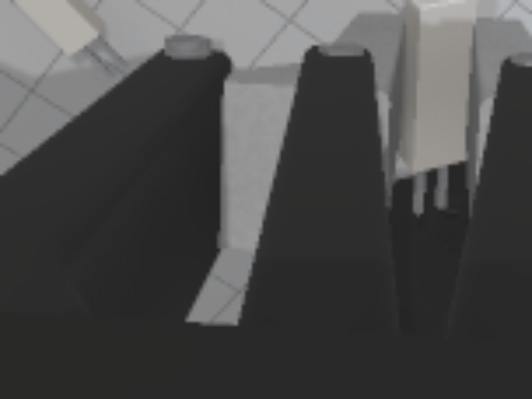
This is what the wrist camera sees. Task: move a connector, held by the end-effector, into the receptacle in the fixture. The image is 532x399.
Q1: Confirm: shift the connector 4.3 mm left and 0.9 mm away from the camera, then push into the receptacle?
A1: No. That move goes the wrong way. Tilt the connector's back end 21° left and 5° away from the camera, pivoting on its tip. Turn it 29° clockwise, as seen from its back end. Move the connector 4.3 mm right and 0.9 mm away from the camera. Then guide it straight in.
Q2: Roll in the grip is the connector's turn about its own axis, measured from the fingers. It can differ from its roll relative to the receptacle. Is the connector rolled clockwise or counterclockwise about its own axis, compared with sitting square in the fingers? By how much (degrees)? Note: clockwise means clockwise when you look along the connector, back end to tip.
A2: Can't tell exactly from this view: probably between 9° counterclockwise and 53° counterclockwise. A closer look or another angle would help.
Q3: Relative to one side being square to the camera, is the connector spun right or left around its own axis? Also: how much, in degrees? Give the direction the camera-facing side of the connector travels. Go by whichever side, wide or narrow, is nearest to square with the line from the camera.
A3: Hard to tell from this view: probably between 16° right and 60° right. A closer look or another angle would help.
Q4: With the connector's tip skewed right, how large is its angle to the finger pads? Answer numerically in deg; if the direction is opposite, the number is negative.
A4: 0
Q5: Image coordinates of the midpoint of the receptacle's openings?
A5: (464, 211)
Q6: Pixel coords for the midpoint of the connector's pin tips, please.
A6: (429, 209)
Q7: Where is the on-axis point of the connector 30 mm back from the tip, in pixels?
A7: (439, 16)
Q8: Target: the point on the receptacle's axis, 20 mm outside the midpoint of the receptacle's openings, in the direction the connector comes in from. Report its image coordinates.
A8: (417, 94)
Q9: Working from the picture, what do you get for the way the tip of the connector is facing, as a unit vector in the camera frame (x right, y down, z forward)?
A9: [-0.03, 0.88, 0.48]
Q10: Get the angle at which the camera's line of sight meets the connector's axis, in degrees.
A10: 54°
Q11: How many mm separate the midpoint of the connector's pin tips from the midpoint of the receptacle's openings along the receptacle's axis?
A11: 3.1 mm
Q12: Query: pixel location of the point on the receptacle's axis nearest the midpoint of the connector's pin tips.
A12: (457, 193)
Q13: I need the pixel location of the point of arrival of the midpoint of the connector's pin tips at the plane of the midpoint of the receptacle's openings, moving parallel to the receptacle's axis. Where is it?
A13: (436, 226)
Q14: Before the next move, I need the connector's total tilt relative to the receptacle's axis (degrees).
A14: 21°
